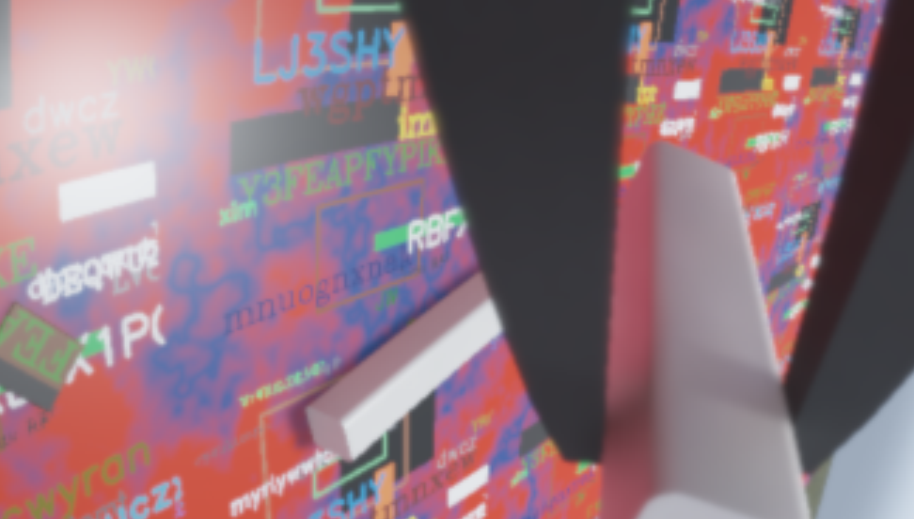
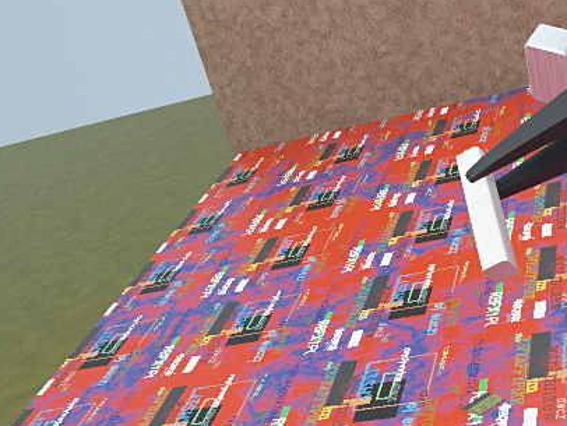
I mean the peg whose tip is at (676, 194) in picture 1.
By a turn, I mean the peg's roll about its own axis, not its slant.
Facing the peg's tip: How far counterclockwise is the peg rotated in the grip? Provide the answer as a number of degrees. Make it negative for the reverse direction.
+19.8
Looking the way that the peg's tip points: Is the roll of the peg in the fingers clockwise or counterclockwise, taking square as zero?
clockwise
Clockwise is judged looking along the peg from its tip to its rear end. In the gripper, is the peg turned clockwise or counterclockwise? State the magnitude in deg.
counterclockwise, 19.8°
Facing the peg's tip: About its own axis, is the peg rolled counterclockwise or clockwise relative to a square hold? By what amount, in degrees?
counterclockwise, 19.8°
